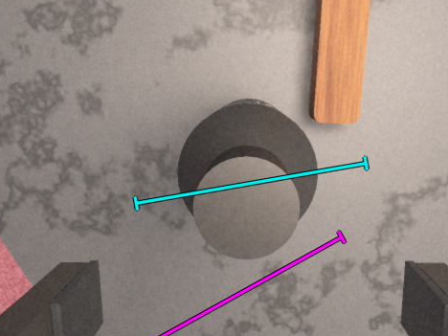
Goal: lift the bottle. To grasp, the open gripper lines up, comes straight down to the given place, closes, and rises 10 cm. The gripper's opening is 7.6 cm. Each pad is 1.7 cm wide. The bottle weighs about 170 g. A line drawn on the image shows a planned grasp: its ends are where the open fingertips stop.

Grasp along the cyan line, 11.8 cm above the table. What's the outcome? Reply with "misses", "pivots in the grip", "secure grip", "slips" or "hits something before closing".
secure grip
